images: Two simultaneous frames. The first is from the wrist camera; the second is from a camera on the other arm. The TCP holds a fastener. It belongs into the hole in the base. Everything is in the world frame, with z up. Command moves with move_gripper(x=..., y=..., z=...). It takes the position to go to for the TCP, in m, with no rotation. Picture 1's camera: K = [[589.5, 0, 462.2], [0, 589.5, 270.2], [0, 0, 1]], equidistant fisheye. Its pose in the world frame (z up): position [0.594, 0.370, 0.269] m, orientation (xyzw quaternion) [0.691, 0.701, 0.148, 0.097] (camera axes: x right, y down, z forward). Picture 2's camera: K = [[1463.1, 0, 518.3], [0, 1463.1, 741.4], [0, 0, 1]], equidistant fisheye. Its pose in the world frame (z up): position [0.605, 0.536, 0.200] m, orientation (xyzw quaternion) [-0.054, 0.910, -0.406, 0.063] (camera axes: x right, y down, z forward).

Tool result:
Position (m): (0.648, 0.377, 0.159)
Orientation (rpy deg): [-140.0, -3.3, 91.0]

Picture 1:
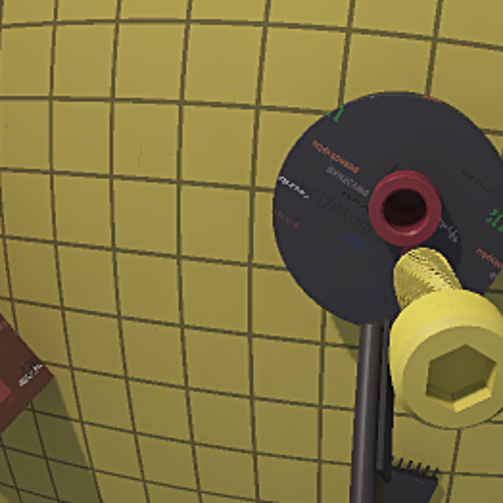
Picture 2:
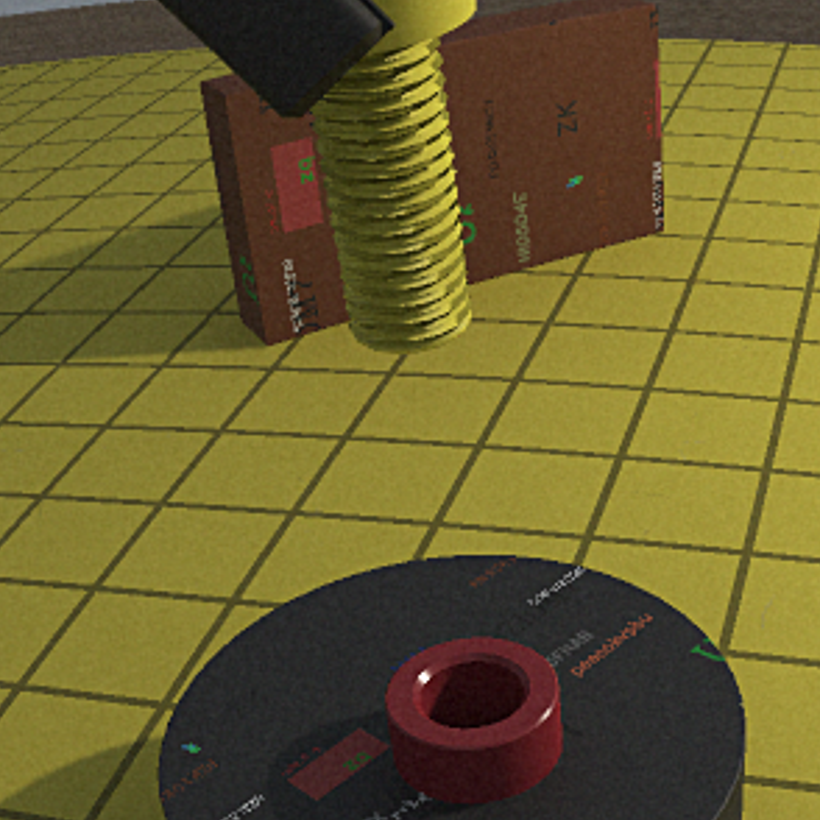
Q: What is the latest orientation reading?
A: [-140.0, -3.3, 91.0]
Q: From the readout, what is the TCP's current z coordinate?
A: 0.159 m
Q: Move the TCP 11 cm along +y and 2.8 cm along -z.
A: move_gripper(x=0.648, y=0.487, z=0.131)
